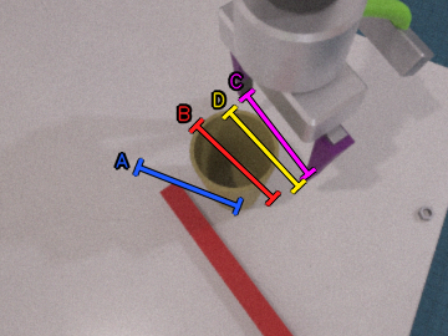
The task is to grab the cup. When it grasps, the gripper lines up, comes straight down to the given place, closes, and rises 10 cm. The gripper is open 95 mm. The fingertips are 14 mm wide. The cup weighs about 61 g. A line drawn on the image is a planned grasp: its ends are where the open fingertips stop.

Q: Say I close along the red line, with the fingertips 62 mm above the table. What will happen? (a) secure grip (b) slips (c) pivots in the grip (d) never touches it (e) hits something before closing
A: a
